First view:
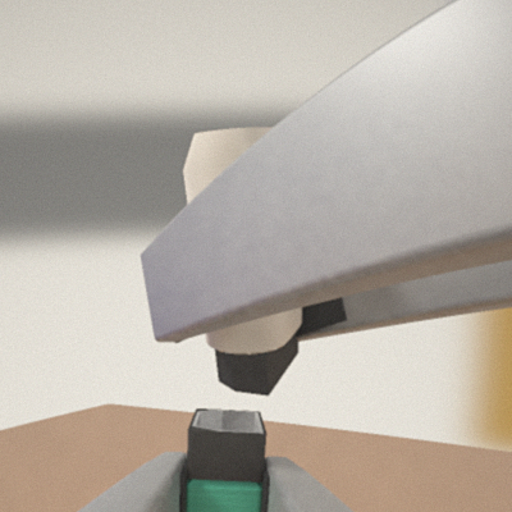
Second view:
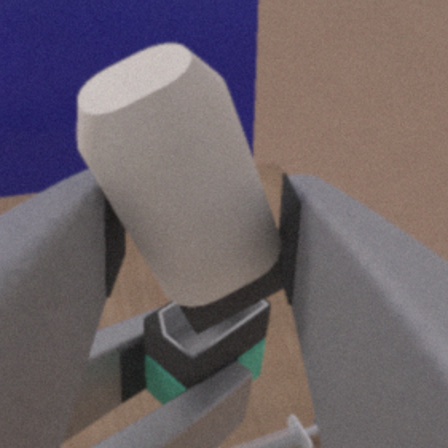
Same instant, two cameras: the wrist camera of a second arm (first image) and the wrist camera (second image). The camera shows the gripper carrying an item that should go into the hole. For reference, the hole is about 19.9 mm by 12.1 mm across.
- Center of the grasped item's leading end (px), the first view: (258, 370)
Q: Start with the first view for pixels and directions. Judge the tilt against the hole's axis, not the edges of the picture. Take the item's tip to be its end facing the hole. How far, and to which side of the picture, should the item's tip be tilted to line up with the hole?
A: 7.2° to the left
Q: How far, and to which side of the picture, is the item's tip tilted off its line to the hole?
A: 7.2° to the right
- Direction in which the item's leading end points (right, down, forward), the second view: [0.32, 0.72, 0.62]
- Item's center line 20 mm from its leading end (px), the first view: (250, 273)
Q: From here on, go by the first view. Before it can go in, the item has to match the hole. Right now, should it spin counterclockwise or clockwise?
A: counterclockwise
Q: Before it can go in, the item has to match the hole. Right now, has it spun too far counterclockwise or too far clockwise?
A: clockwise
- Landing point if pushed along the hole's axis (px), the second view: (230, 327)
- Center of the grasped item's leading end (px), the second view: (233, 288)
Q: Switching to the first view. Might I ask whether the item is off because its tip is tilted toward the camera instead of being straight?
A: No
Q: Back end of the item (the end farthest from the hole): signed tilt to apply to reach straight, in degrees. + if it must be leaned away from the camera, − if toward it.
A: 20.7°
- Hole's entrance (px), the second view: (208, 312)
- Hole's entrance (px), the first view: (227, 419)
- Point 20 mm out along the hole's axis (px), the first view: (232, 321)
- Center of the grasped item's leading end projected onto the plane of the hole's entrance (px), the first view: (255, 420)
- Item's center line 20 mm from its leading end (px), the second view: (198, 214)
